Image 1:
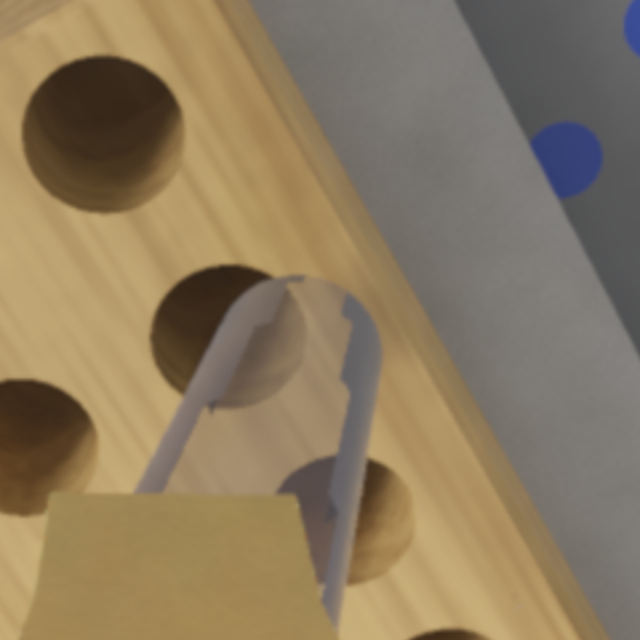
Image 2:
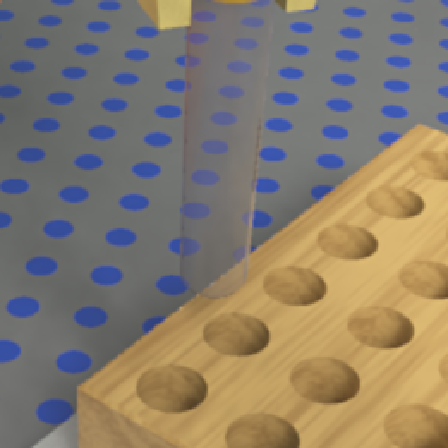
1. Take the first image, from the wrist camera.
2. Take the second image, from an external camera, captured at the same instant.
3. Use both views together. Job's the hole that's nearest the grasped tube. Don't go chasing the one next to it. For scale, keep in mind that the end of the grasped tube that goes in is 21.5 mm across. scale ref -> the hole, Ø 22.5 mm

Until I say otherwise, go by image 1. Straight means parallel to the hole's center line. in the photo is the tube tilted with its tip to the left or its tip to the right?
right

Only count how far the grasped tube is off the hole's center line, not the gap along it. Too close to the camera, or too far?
Too close.

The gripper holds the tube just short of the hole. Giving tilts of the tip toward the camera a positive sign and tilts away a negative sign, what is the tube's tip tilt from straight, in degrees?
-8°

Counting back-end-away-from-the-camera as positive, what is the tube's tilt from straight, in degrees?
-8 degrees

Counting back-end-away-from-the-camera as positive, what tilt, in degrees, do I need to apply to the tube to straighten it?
8 degrees

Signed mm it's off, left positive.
-9.3 mm

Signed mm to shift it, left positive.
9.3 mm
